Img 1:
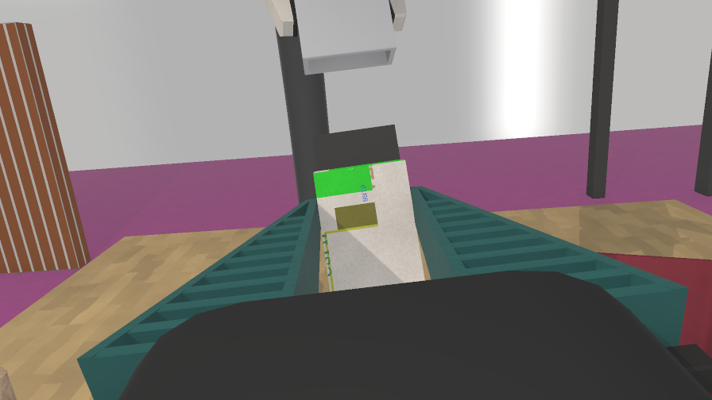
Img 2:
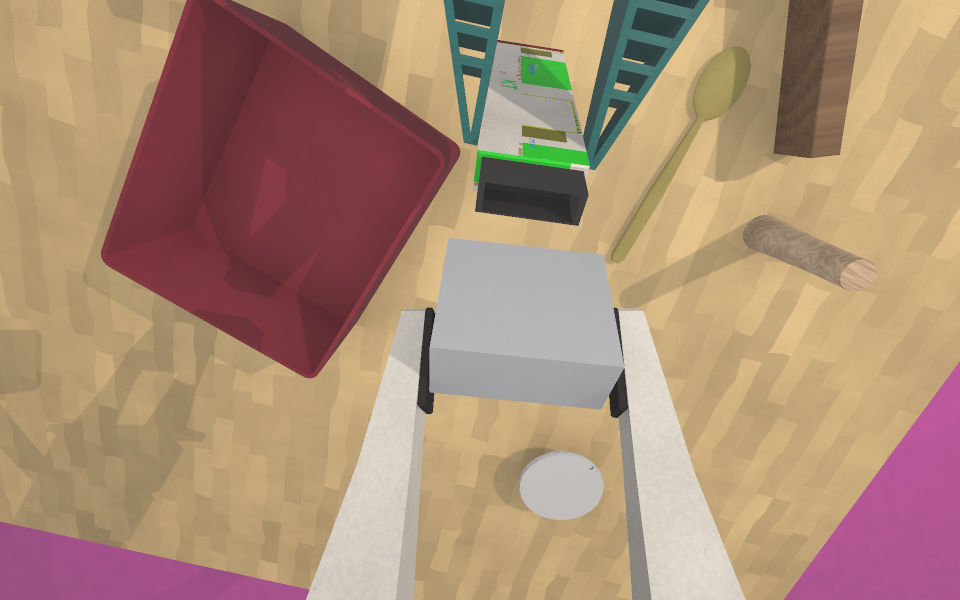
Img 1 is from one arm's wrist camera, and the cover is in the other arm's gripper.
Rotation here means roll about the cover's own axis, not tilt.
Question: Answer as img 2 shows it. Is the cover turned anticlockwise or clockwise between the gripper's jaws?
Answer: Clockwise

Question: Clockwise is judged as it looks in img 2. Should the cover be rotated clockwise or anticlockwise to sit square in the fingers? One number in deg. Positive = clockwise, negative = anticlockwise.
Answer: -9

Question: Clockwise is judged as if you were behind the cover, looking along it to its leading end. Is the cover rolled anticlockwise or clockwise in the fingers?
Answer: Clockwise
